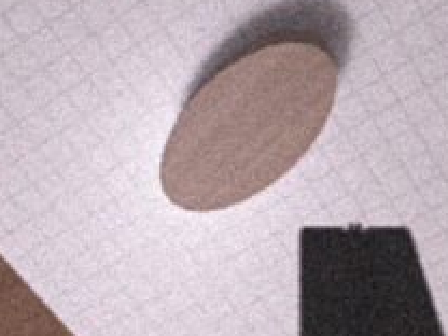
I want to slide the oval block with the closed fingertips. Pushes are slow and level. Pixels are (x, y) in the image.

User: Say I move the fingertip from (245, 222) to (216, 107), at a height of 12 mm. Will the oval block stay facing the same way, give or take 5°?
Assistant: No.
